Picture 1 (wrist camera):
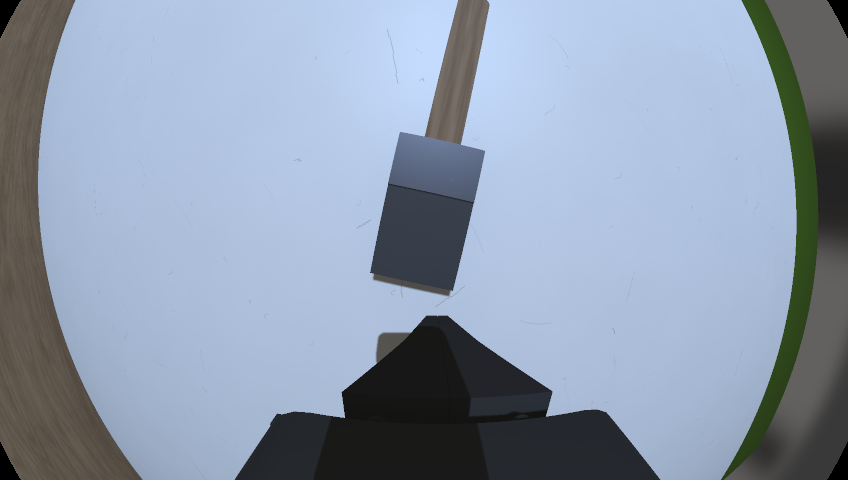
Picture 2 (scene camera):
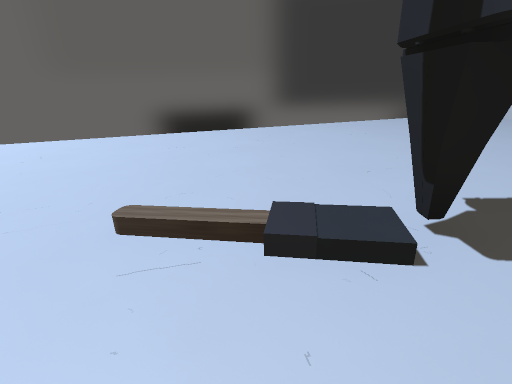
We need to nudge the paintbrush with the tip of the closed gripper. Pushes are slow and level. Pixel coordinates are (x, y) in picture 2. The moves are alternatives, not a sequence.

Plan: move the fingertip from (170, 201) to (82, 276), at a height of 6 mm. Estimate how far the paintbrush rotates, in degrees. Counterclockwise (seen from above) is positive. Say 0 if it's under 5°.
34

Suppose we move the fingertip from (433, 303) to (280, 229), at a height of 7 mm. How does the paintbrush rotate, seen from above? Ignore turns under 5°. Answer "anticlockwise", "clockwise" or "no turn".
anticlockwise

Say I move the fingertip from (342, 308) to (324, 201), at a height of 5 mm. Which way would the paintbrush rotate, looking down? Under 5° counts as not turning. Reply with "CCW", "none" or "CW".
CCW

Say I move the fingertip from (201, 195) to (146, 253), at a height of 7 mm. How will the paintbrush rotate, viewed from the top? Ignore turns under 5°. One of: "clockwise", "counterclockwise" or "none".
counterclockwise

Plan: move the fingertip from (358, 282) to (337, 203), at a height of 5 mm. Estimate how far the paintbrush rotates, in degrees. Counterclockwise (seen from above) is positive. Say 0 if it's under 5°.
39

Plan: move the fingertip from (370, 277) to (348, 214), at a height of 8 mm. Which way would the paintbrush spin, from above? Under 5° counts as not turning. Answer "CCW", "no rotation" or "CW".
CCW
